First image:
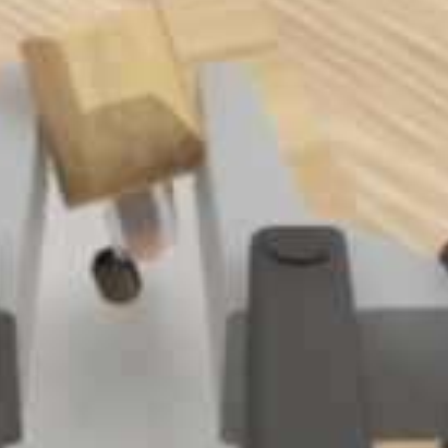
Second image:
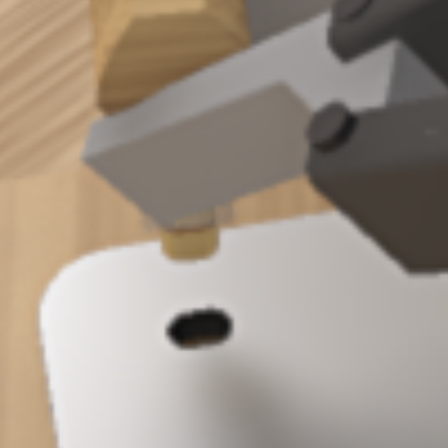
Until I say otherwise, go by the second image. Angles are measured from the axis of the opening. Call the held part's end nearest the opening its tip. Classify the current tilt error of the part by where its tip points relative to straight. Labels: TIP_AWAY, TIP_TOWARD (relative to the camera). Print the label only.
TIP_AWAY
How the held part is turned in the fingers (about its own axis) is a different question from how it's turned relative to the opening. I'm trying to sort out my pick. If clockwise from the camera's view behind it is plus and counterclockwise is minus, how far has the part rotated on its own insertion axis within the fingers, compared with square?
-16°
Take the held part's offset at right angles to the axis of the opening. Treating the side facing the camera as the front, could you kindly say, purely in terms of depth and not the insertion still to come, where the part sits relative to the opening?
Behind it
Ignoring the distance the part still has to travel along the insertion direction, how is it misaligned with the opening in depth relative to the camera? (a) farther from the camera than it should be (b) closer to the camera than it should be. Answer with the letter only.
a
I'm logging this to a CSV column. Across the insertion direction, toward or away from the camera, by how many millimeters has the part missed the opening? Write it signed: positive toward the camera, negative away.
-3
